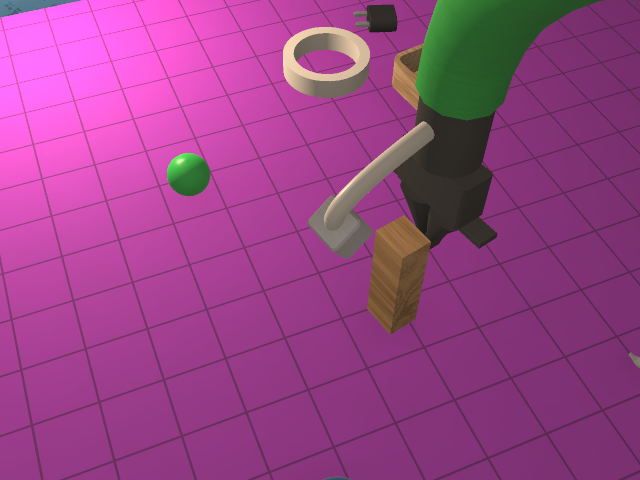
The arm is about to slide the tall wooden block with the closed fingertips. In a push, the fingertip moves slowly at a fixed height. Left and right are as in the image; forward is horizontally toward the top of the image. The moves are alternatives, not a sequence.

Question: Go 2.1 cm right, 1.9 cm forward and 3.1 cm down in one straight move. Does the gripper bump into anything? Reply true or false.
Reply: false

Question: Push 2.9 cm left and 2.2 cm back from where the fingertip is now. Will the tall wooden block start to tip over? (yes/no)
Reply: yes

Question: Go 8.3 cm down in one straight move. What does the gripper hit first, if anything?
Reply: The tall wooden block
